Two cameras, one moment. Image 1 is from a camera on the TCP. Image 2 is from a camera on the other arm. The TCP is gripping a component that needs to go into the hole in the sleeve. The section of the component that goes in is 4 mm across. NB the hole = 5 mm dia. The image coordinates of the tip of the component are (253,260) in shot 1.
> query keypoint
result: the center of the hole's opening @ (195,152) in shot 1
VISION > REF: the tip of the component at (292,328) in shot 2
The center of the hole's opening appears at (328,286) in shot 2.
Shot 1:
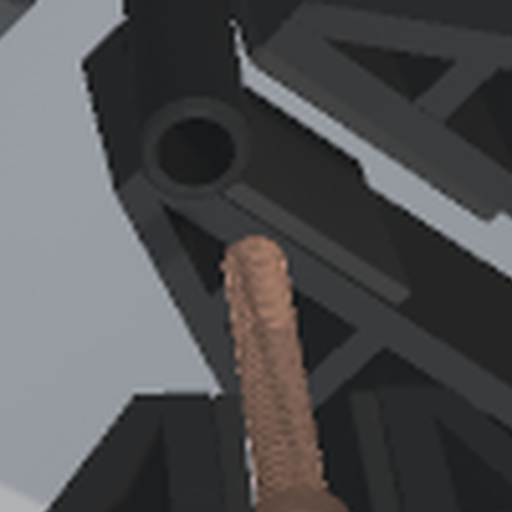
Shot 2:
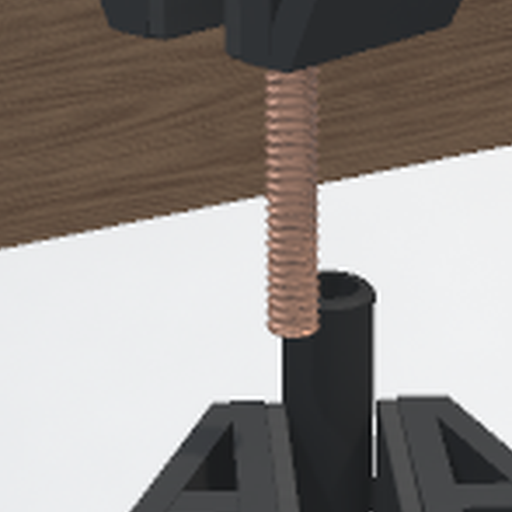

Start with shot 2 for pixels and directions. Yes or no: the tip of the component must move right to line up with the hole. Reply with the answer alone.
Yes
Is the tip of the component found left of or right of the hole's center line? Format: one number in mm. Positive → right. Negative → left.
-2.8
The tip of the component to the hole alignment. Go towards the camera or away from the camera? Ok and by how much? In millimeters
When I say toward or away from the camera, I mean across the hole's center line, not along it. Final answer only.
8.6 mm away
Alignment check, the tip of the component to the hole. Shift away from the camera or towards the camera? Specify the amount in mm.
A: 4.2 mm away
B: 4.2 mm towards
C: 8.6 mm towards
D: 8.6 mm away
D
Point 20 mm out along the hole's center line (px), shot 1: (219,331)
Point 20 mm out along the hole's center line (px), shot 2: (329,44)
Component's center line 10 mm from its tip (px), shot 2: (292,204)
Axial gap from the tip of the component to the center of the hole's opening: 0.1 mm
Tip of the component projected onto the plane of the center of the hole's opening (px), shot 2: (292,330)
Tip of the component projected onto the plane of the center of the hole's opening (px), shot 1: (253,259)
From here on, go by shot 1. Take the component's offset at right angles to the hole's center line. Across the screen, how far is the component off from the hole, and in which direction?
2.7 mm to the right
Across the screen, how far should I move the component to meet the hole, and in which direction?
2.7 mm to the left
